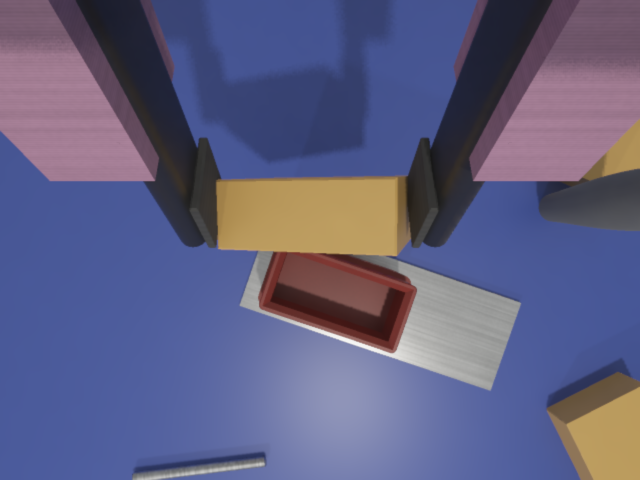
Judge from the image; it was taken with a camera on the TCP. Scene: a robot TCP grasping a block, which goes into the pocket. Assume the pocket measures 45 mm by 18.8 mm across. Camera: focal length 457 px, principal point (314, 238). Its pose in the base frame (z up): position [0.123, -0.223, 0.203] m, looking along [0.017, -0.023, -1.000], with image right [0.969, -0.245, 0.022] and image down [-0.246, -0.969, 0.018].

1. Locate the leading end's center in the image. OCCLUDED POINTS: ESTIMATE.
(342, 204)
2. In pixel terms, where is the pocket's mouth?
(338, 297)
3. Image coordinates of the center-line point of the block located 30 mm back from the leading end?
(310, 213)
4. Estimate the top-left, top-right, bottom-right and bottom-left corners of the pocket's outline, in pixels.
(286, 252), (406, 293), (389, 343), (269, 302)
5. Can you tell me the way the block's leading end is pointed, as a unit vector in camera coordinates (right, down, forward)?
[0.31, -0.14, 0.94]
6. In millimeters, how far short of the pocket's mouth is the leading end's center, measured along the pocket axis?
Unclear from nearly end-on: about 10 to 27 mm. A side view would settle it.
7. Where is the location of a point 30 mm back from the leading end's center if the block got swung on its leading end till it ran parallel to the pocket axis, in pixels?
(353, 197)
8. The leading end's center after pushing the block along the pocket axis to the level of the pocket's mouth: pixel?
(336, 208)
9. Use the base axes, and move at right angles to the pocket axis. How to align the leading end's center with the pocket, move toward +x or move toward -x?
-x
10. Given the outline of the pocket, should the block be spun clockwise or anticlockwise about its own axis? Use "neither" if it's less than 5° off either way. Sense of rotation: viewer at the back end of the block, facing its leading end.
clockwise
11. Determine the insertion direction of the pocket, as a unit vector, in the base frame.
[0.00, 0.00, -1.00]
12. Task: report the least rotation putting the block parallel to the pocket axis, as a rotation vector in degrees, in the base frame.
[-2, 21, 0]
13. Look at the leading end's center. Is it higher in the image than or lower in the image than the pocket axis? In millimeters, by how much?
higher, 31.7 mm
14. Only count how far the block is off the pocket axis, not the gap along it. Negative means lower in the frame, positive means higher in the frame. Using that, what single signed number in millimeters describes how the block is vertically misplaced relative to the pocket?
+31.7 mm
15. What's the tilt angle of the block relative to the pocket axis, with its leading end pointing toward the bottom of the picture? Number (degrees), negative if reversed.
-7
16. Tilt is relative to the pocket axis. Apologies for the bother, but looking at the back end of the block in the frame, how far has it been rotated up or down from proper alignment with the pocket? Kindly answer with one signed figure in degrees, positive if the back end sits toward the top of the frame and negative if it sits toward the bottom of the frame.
-7°
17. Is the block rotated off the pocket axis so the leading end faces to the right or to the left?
right
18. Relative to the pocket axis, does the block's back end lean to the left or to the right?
left
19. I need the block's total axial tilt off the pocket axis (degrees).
21°
